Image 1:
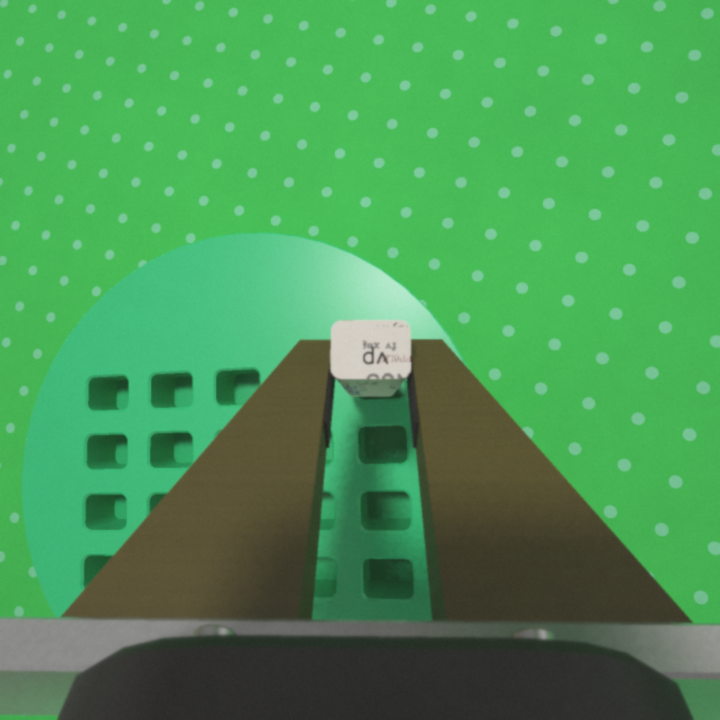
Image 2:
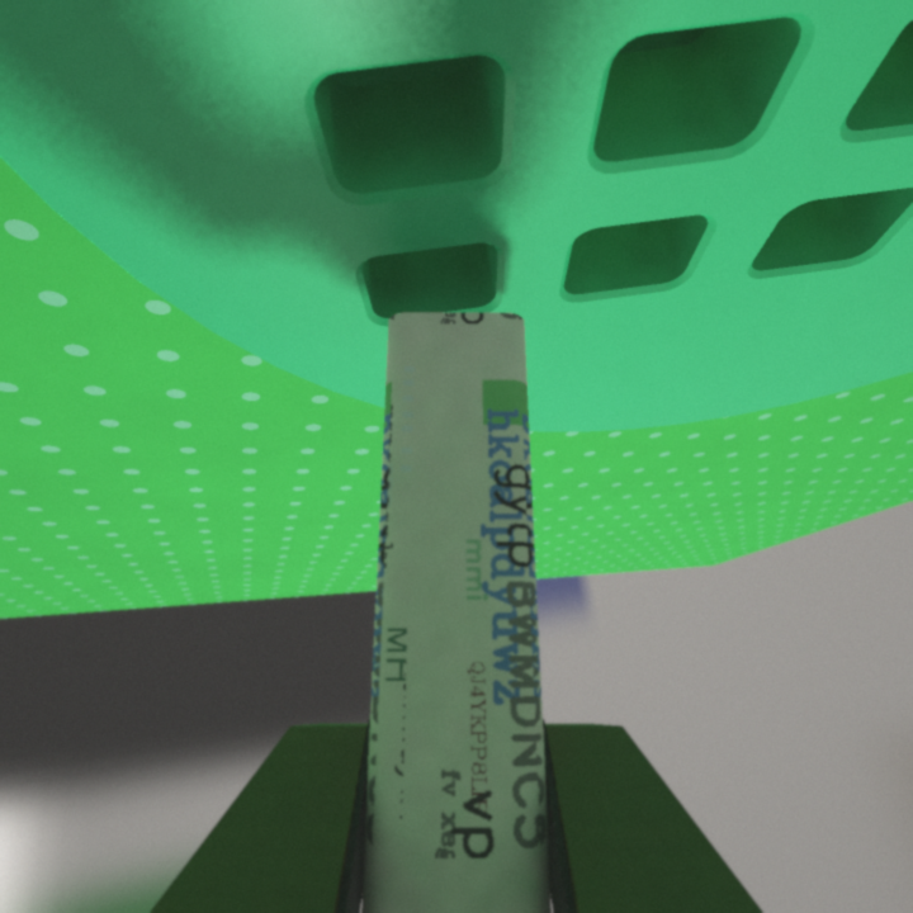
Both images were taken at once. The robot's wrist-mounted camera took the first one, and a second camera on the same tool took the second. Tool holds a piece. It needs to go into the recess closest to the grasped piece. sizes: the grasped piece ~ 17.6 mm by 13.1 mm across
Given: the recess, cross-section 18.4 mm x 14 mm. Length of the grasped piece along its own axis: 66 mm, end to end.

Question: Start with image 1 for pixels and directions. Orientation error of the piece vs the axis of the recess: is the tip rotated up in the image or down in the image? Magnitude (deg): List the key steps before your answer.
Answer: Tip at (370, 378)
50 mm back along its center line: (370, 359)
If it were straight, that would be at (345, 366)
The difference has a component of 7.3 px up in the image
At about 3.91 px/mm, that's 7.3 / 3.91 = 1.9 mm
Its rear end leans asin(1.9 / 50) = 2° that way, so its tip points down in the image
Final answer: Down, 2°
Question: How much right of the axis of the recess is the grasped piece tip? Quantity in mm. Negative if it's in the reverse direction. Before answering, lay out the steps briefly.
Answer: Tip at (370, 378), recess at (379, 380)
Gap along the axis ≈ 8.6 mm
Pushed straight in, it lands at (373, 379)
Its miss has a component of 5.8 px left
Scale that way ≈ 2.61 px/mm
Offset = 5.8 / 2.61 = 2.2 mm
Final answer: -2.2
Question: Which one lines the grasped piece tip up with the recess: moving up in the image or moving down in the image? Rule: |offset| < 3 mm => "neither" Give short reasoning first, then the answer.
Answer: Tip at (370, 378), recess at (379, 380)
Gap along the axis ≈ 8.6 mm
Pushed straight in, it lands at (373, 379)
Its miss has a component of 1.0 px up in the image
Scale that way ≈ 2.63 px/mm
Offset = 1.0 / 2.63 = 0.4 mm
Final answer: neither
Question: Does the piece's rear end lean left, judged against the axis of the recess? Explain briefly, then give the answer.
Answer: Tip at (370, 378)
50 mm back along its center line: (370, 359)
If it were straight, that would be at (345, 366)
The difference has a component of 24.9 px right
At about 3.88 px/mm, that's 24.9 / 3.88 = 6.4 mm
Its rear end leans asin(6.4 / 50) = 7° that way, so its tip points left
Final answer: No
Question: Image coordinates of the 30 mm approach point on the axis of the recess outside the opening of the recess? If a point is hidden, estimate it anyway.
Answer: (369, 375)
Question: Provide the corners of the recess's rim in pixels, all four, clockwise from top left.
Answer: (354, 363), (403, 361), (404, 398), (356, 400)
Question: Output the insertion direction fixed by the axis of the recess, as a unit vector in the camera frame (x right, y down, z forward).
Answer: [0.15, 0.10, 0.98]
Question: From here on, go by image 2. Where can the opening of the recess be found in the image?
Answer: (433, 288)
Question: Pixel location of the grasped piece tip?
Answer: (456, 339)
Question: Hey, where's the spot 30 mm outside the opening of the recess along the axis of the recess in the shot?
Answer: (461, 489)
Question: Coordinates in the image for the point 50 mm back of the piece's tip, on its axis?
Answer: (456, 748)
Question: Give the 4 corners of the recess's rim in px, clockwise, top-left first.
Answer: (358, 263), (499, 244), (496, 309), (376, 325)
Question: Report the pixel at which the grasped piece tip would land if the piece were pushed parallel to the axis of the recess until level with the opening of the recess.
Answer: (448, 288)
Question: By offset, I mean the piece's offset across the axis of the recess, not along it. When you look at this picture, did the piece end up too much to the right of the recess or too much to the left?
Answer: right
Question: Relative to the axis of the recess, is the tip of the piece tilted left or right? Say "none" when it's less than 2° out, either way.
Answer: Right
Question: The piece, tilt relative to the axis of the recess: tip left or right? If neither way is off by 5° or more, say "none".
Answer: Right
